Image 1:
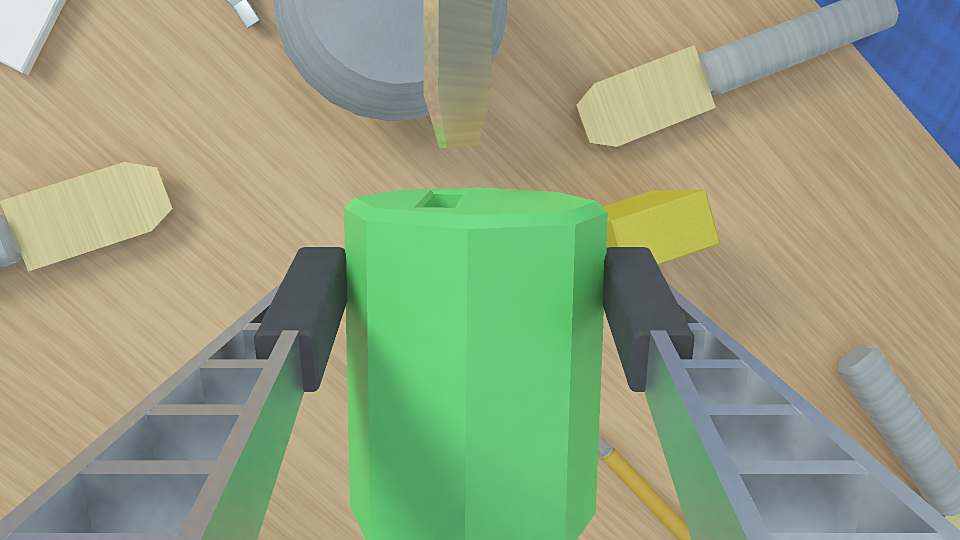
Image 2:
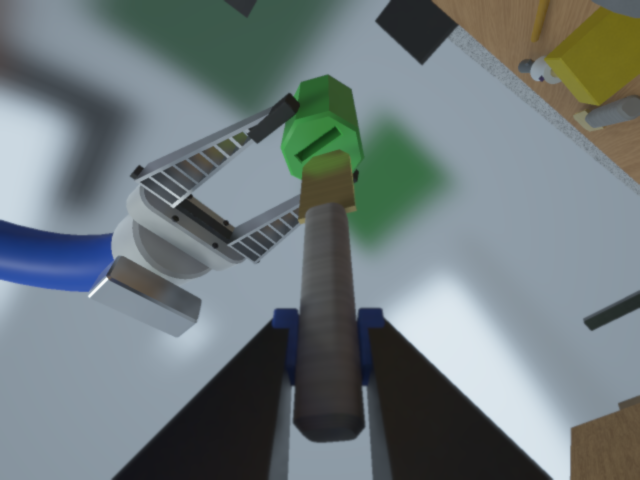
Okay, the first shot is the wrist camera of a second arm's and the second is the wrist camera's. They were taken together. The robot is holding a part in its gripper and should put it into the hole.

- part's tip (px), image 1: [459, 146]
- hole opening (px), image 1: [442, 198]
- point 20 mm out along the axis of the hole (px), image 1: [443, 70]
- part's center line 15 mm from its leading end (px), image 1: [460, 51]
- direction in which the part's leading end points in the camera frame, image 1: [-0.01, 0.98, 0.19]
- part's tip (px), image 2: [326, 154]
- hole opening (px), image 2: [318, 145]
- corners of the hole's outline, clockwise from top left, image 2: [295, 155], [335, 126], [341, 134], [302, 162]
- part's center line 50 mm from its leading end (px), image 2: [327, 225]
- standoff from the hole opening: 8.2 mm
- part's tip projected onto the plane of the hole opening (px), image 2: [326, 145]
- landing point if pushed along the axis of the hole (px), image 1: [459, 196]
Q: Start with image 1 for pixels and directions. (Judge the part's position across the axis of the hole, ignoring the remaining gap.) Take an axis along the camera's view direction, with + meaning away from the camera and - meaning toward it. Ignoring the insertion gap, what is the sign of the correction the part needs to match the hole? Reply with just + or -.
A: -
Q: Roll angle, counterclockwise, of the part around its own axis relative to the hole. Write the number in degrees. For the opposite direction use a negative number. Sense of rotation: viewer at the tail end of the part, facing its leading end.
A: -20
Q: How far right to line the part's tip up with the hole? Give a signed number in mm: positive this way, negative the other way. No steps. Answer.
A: -2.7
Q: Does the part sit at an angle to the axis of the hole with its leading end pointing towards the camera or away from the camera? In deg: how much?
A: 0°
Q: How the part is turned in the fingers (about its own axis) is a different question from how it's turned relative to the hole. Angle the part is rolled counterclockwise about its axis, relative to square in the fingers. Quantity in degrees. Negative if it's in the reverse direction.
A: 17
